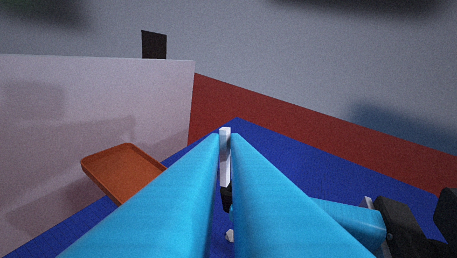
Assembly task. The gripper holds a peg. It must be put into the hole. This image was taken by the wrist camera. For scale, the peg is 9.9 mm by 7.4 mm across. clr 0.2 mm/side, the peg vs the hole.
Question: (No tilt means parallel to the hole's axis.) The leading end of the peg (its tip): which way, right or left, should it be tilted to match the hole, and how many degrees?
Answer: Right, 7°

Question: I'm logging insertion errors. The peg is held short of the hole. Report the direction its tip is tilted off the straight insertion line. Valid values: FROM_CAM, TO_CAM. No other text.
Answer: TO_CAM

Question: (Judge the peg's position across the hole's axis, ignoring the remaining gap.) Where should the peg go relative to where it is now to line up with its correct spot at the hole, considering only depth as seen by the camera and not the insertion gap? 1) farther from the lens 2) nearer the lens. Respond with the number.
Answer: 1

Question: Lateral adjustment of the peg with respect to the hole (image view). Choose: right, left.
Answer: Right

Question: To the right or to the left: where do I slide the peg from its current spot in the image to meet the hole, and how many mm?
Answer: To the right, 6.9 mm
